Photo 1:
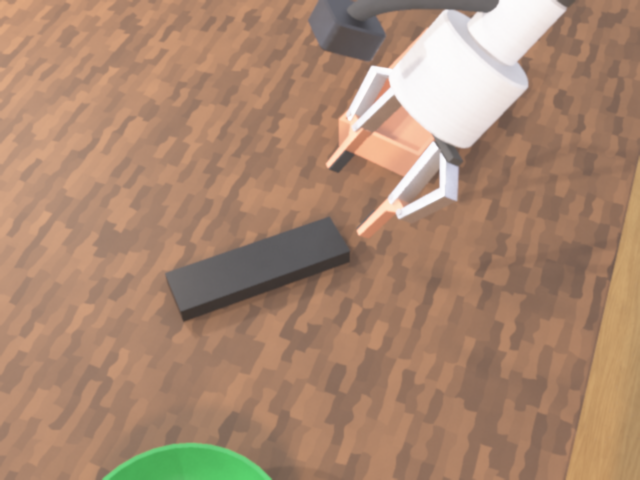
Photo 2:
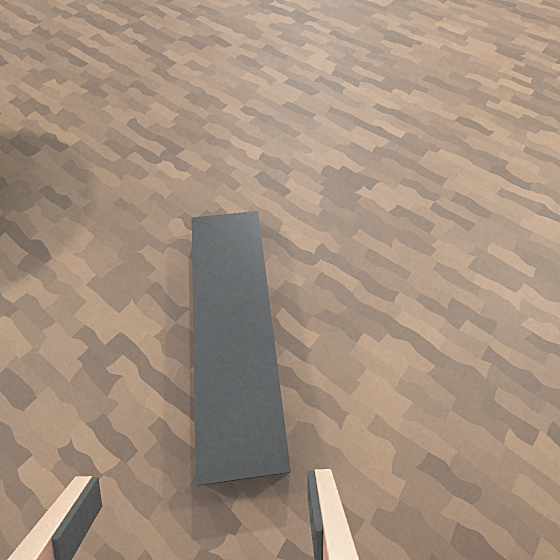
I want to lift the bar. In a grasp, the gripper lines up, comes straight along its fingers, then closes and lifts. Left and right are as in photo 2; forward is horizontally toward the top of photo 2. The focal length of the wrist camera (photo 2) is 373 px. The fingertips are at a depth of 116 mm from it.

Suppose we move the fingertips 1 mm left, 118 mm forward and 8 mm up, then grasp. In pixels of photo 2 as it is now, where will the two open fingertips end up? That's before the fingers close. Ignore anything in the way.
(153, 185) and (297, 182)

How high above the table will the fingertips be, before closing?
71 mm

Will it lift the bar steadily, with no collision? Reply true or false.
false

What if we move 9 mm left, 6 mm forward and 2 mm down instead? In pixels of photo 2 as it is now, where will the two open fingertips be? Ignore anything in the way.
(80, 467) and (278, 462)

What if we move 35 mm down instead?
(138, 489) and (301, 484)

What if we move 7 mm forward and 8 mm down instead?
(115, 468) and (305, 462)

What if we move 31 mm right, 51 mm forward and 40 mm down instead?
(228, 365) and (364, 362)
